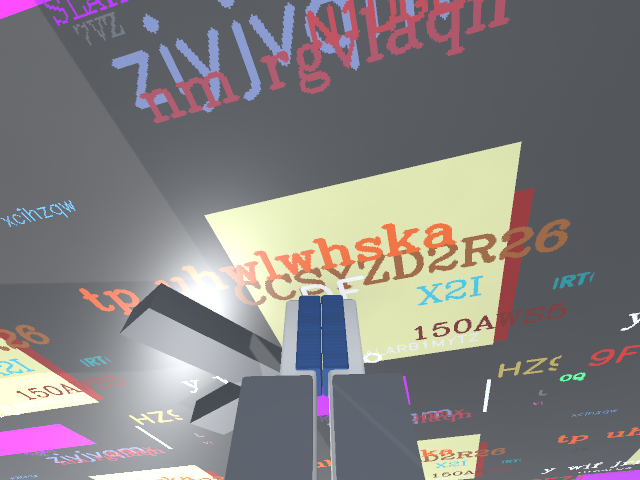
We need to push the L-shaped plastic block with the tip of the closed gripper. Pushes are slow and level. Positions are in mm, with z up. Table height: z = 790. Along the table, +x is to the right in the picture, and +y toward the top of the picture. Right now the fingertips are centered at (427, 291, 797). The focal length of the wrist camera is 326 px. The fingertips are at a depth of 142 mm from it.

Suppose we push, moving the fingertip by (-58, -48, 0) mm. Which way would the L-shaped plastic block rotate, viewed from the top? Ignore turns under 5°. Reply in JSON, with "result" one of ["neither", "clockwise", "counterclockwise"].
{"result": "counterclockwise"}

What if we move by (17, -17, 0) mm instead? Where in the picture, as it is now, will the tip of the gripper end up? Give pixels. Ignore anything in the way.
(358, 333)

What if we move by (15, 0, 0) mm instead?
(356, 310)
